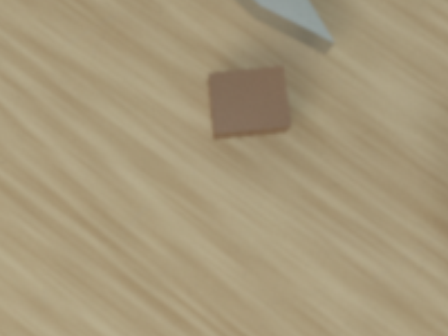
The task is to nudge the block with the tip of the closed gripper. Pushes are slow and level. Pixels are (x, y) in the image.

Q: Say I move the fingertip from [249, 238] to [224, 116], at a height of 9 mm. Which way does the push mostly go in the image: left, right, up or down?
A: up

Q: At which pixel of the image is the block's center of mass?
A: [247, 103]

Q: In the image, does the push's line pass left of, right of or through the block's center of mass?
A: Left of it

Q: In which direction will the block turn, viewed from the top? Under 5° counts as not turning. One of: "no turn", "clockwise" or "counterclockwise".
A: clockwise
